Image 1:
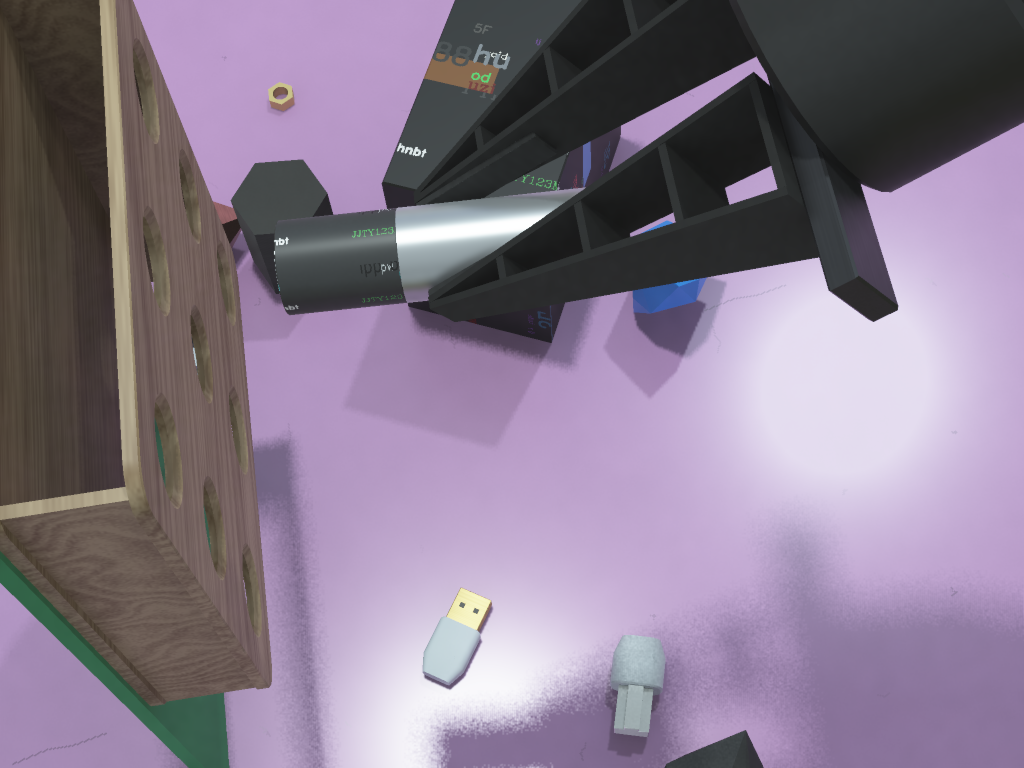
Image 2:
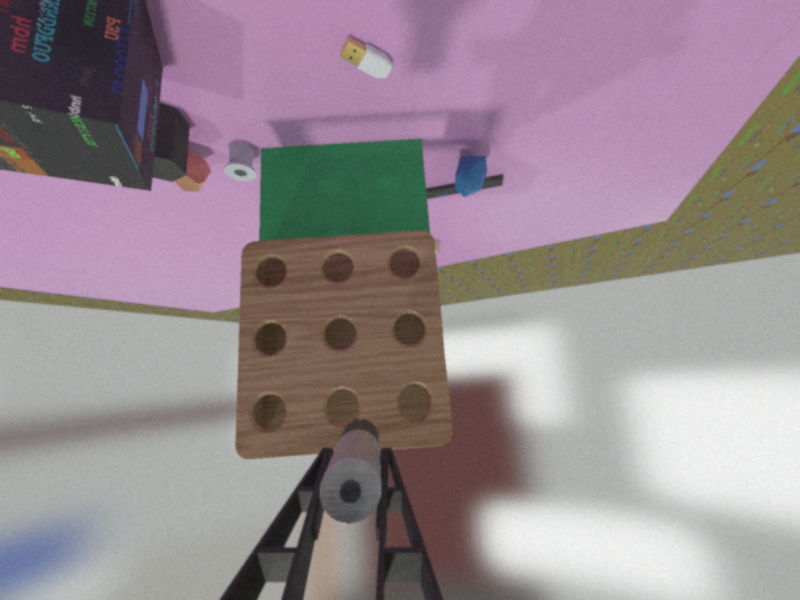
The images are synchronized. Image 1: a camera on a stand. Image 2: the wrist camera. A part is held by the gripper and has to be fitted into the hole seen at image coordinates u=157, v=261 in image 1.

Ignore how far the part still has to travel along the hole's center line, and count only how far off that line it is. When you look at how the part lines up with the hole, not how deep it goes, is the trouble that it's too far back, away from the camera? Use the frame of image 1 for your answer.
No
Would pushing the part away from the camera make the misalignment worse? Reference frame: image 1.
No
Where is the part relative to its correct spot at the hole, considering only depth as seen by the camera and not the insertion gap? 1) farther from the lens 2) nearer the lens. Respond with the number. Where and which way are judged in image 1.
2
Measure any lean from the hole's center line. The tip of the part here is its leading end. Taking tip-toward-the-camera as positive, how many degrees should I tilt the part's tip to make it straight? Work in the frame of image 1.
4 degrees
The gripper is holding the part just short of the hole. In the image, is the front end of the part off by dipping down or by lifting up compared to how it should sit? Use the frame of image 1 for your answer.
up
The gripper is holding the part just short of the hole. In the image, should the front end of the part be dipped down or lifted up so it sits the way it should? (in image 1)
down
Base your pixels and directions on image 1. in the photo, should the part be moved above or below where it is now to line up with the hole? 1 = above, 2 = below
1
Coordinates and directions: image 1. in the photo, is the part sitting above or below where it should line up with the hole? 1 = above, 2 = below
2
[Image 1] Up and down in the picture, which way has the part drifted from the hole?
Down
